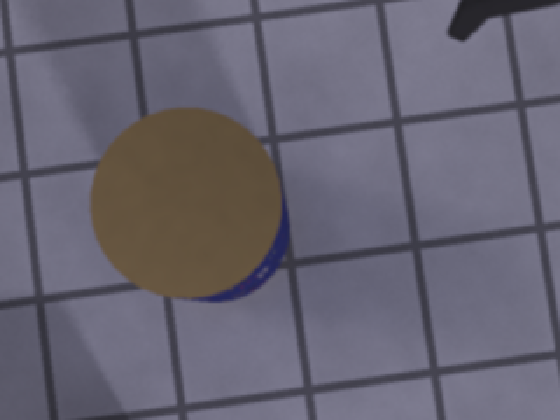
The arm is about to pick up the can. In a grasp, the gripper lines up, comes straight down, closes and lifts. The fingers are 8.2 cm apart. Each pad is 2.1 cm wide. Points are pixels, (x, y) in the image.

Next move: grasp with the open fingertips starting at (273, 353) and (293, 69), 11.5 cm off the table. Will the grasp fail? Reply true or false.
true
